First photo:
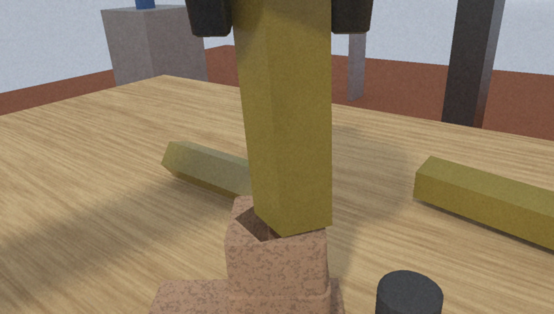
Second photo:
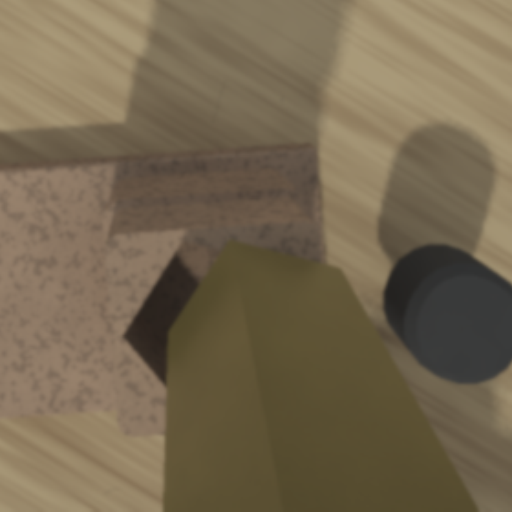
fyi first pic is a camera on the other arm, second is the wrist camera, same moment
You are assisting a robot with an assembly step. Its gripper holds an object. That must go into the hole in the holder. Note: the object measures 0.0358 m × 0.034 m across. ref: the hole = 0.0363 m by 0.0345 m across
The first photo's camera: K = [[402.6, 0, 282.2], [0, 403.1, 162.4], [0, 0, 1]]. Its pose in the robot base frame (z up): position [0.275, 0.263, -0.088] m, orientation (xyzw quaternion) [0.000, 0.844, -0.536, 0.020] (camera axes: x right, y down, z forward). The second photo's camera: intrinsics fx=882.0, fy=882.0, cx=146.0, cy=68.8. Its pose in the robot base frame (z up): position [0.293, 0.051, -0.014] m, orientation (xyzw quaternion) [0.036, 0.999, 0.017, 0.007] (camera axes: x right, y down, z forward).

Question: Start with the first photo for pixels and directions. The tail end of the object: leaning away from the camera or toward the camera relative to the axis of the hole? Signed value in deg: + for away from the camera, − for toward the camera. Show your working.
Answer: Tip at [296, 211]
50 mm back along its center line: [290, 106]
If it were straight, that would be at [293, 103]
The difference has a component of 2.2 px toward the camera
At about 0.76 px/mm, that's 2.2 / 0.76 = 2.9 mm
Its tail end leans asin(2.9 / 50) = 3° that way, so its tip points away from the camera
Answer: -3

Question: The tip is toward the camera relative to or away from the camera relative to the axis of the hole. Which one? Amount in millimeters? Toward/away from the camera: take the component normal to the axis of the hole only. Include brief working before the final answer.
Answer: The first photo: tip at [296, 211], hole at [276, 217]
The second photo: tip at [264, 327], hole at [218, 329]
Let g be the gap along the axis, d the offset away from the first photo's camera, and s the offset to the right in the first photo
s ≈ 8.9 mm
In the first photo it looks 2.3 mm out along the axis: 0.84 g + 0.54 d - 0.02 s = 2.3
In the second photo it looks 1.3 mm out along the axis: 0.32 g - 0.94 d + 0.1 s = 1.3
Solving: g = 2.7 mm, d = 0.5 mm
Answer: 0.5 mm away

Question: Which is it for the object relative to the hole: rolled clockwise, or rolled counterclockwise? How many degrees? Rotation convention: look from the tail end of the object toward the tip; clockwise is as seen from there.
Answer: 0°

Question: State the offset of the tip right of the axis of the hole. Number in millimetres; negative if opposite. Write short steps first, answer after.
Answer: Tip at [296, 211], hole at [276, 217]
Gap along the axis ≈ 2.6 mm
Pushed straight in, it lands at [296, 216]
Its miss has a component of 19.7 px right
Scale that way ≈ 2.22 px/mm
Offset = 19.7 / 2.22 = 8.9 mm
Answer: 8.9
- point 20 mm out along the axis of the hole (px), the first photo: [274, 178]
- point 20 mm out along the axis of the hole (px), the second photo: [226, 367]
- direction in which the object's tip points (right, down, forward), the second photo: [0.04, -0.10, 0.99]
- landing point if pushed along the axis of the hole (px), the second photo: [263, 323]
